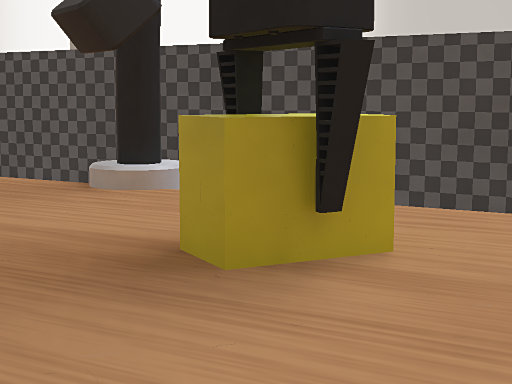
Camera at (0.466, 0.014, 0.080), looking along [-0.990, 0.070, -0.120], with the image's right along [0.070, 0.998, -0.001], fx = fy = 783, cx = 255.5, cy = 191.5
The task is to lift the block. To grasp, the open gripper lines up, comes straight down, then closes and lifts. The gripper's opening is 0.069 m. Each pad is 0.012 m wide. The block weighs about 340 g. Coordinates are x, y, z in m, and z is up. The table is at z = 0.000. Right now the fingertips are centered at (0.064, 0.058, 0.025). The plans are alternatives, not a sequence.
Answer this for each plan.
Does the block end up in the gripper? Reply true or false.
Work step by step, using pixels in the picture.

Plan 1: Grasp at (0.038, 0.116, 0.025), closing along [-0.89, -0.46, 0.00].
Open fingertips: (346, 188) and (427, 201)
Their height above the table: 0.025 m
Way in: clear.
Between the pads: nothing. They close 0.008 m to the side of it.
Answer: false

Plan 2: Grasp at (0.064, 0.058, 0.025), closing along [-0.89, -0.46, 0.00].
Open fingertips: (252, 195) and (325, 210)
Their height above the table: 0.025 m
Way in: clear.
The fingers overlap it by 0.046 m from their tips.
Width at the pads: 0.057 m
Once gripped, the pads press on it head-on.
Weight: about 340 g
Center of mass: (286, 183), 0.001 m horizontally from the middle of where it's gripped
The pads can hold that.
Answer: true

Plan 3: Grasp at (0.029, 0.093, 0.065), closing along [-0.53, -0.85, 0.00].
Open fingertips: (285, 122) and (399, 124)
Their height above the table: 0.065 m
Way in: clear.
The fingers overlap it by 0.006 m from their tips.
They meet a corner or a slope.
That's too steep for friction to hold.
Answer: false
